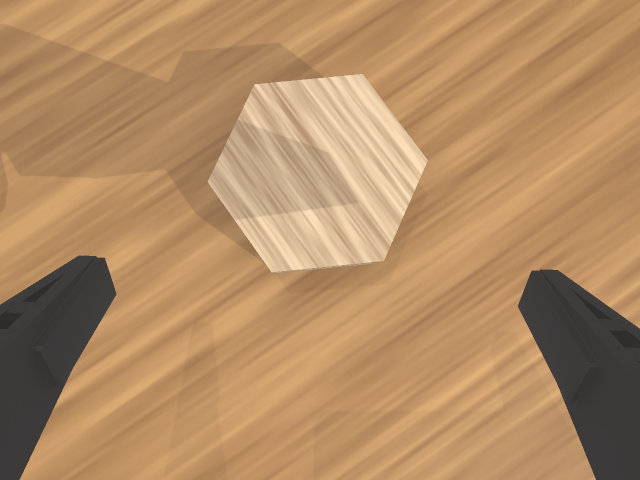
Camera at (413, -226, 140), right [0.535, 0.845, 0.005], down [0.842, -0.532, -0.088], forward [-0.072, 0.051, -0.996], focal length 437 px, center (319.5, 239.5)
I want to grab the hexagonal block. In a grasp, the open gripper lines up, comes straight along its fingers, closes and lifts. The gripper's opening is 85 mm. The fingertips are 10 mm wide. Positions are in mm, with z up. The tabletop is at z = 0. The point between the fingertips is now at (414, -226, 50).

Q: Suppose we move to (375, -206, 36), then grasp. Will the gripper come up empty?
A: Yes.
